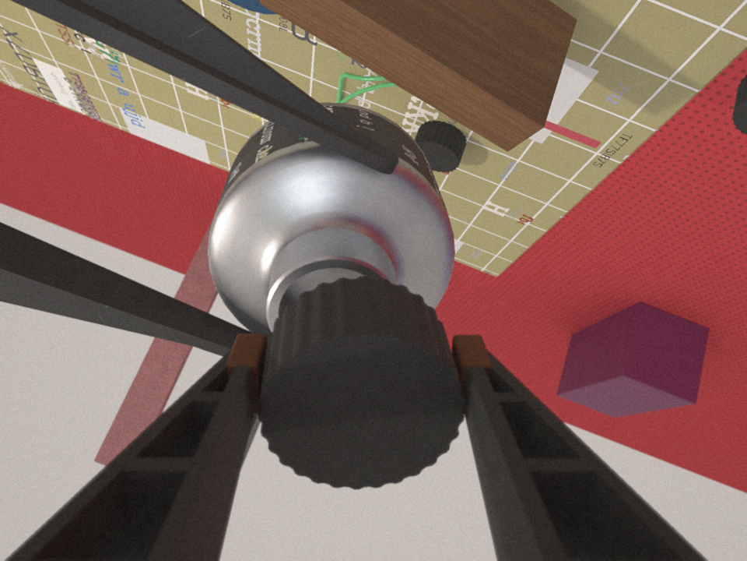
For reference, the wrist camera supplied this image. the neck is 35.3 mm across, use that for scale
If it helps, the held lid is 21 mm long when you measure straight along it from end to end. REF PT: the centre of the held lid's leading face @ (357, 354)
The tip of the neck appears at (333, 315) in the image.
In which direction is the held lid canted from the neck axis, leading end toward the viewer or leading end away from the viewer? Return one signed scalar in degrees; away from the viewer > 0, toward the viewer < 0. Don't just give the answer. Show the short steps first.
If it were straight, the held lid would be seen about 39° from end-on
It's seen about 37° from end-on
Its back end leans 39 - 37 = 2° toward the viewer, so its leading end points away from the viewer
Final answer: +2
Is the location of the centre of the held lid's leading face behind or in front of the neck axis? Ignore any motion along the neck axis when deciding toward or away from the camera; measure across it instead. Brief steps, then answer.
Leading end at (357, 354), neck at (333, 315)
Gap along the axis ≈ 20.2 mm
Pushed straight on, it lands at (354, 305)
Its miss has a component of 9.2 px toward the viewer
Scale that way ≈ 3.14 px/mm
Offset = 9.2 / 3.14 = 2.9 mm
Final answer: in front
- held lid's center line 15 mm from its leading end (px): (361, 397)
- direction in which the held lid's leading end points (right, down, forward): [-0.06, -0.51, 0.86]
